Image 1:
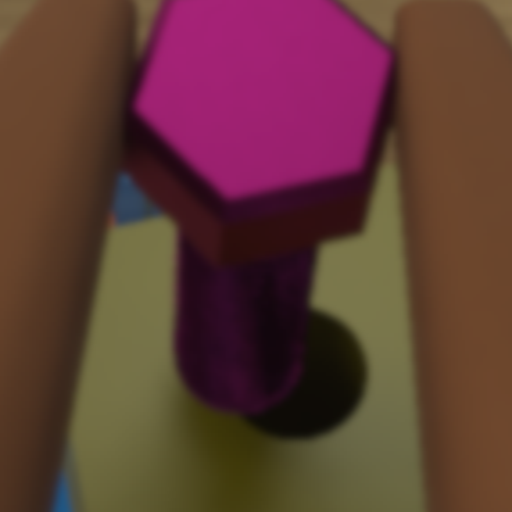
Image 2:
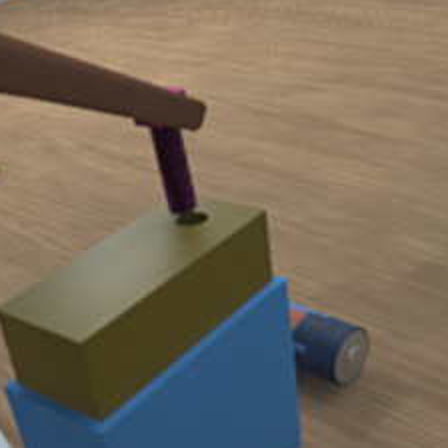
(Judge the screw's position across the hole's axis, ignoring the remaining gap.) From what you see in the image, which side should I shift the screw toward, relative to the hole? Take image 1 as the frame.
The right
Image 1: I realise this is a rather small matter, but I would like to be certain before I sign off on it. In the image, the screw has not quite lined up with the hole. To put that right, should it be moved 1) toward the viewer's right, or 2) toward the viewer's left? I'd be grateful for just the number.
1
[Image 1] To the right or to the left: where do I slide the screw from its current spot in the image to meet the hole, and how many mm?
To the right, 3.5 mm
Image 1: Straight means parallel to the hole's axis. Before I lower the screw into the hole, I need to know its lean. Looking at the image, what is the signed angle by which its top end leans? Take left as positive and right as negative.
-2°
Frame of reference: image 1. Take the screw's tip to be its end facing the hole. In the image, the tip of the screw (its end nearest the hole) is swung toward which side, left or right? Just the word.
left
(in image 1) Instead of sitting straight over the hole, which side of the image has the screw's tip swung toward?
Left
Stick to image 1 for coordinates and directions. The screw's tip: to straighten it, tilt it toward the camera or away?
Toward, by 6°.
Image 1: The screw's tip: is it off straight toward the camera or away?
Away, by 6°.
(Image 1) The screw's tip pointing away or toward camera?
away
